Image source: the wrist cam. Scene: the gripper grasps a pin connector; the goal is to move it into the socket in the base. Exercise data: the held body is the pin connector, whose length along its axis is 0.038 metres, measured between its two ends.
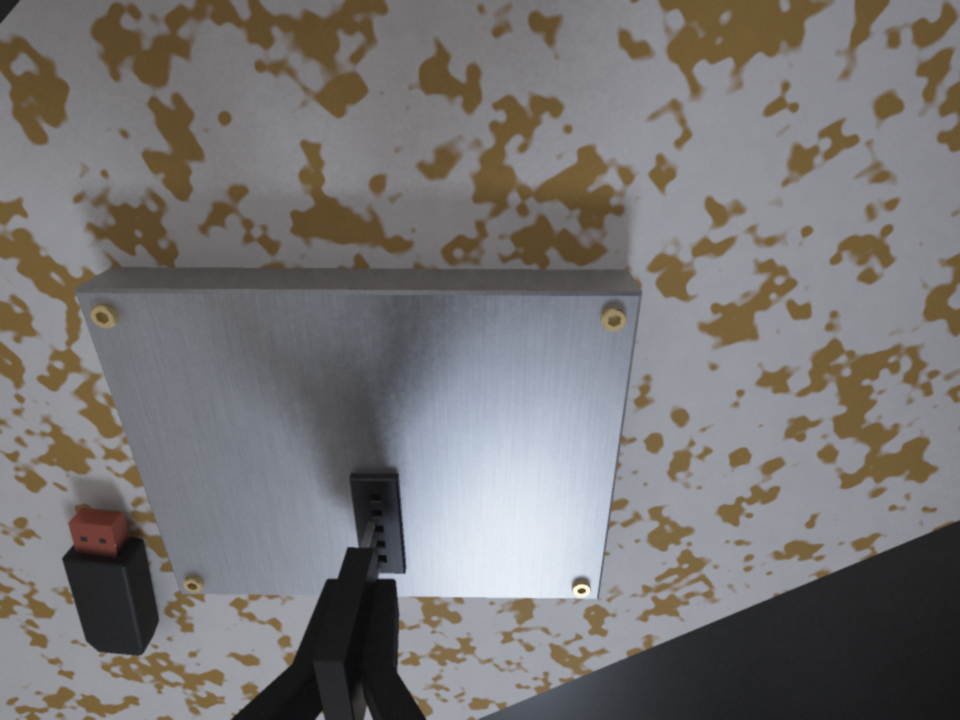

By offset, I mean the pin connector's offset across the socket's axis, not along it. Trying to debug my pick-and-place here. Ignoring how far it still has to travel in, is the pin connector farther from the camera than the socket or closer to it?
Farther
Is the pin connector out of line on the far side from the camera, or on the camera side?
On the far side from the camera, 6 mm.
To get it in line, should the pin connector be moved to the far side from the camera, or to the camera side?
To the camera side, 6 mm.
